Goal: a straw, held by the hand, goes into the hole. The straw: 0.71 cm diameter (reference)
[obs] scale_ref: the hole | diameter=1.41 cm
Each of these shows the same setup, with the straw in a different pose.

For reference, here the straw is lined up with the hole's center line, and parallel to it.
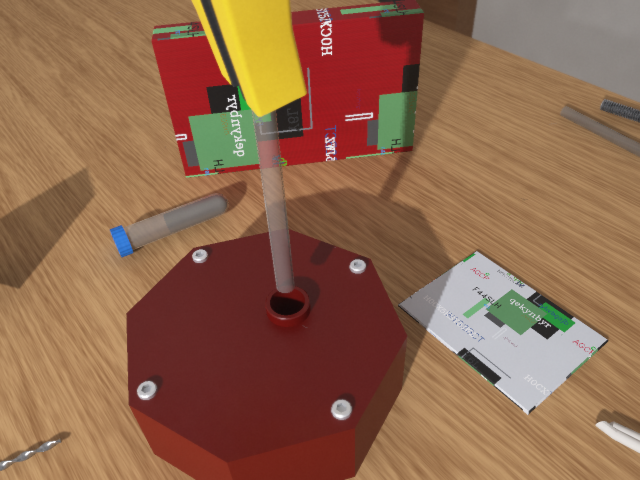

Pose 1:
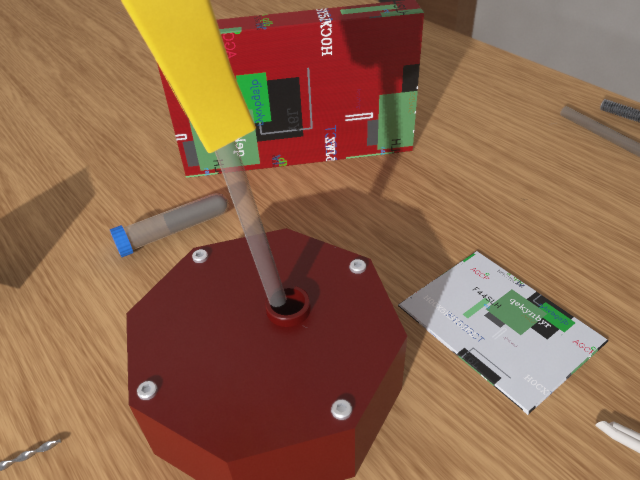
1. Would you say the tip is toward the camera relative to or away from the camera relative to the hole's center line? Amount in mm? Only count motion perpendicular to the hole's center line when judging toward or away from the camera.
Away, 1.1 mm
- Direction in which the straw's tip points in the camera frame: [0.17, 0.69, 0.70]

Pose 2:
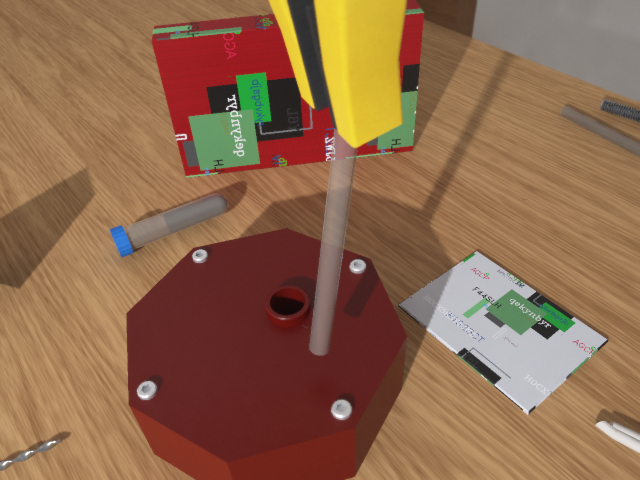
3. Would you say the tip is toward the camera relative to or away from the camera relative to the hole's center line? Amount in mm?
Toward, 30.6 mm
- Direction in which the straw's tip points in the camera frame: [-0.09, 0.85, 0.53]

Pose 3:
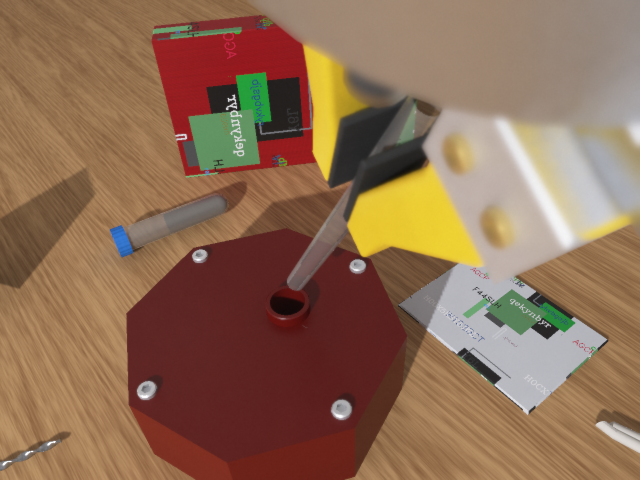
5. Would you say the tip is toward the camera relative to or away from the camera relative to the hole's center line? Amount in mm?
Toward, 2.5 mm
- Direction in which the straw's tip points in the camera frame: [-0.21, 0.31, 0.93]

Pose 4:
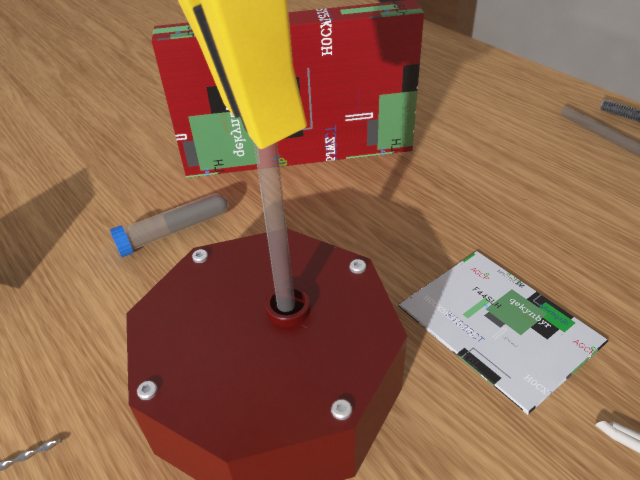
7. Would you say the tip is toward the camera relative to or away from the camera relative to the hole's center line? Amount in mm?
Toward, 1.8 mm
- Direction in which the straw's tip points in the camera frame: [0.05, 0.72, 0.69]

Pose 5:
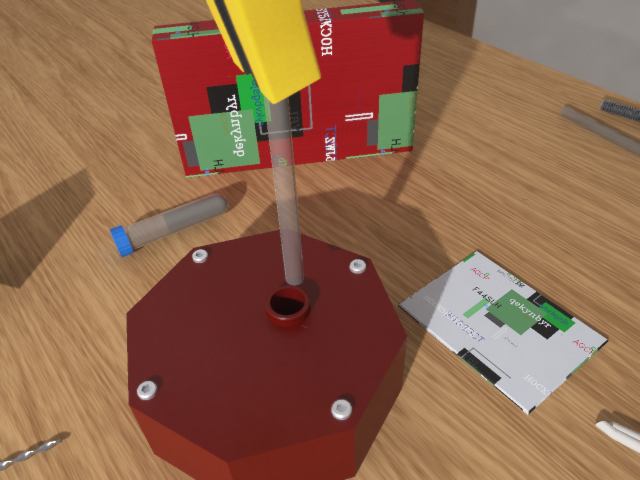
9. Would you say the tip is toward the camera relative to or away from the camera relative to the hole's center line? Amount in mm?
Toward, 0.5 mm
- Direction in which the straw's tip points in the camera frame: [0.05, 0.72, 0.69]

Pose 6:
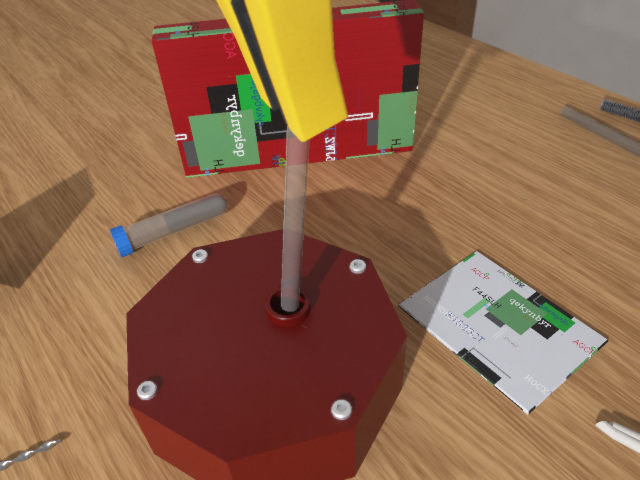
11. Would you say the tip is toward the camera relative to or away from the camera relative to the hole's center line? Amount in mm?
Toward, 4.3 mm
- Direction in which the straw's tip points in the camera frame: [-0.06, 0.74, 0.67]

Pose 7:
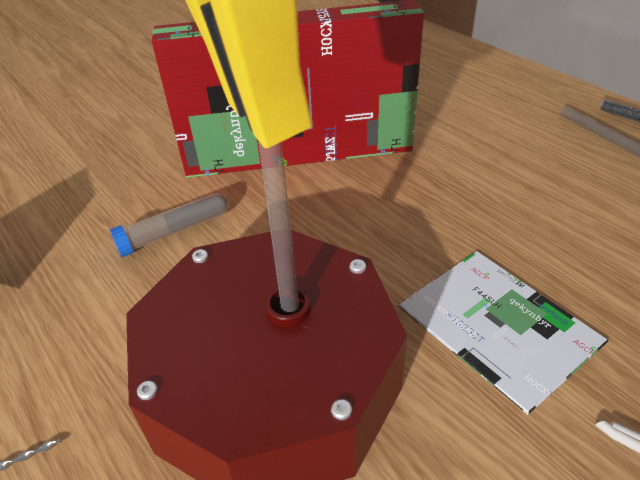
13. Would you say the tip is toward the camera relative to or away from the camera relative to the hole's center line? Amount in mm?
Toward, 2.1 mm
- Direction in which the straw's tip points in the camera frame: [0.05, 0.72, 0.69]
